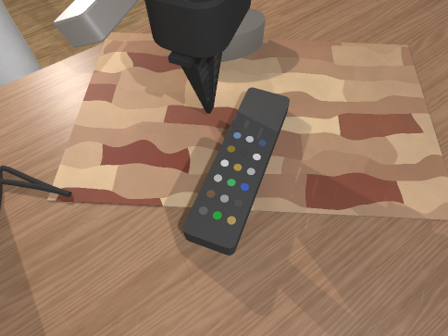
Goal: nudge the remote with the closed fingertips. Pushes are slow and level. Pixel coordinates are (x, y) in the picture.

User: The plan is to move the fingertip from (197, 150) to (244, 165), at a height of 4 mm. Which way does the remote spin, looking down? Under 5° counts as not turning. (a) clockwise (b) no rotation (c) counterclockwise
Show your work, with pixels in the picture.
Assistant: In the picture, it goes mostly right.
The center of mass is at (242, 161).
The push's line passes through the center of mass.
Pushing right, through the center of mass, slides it with almost no turn.
Answer: b
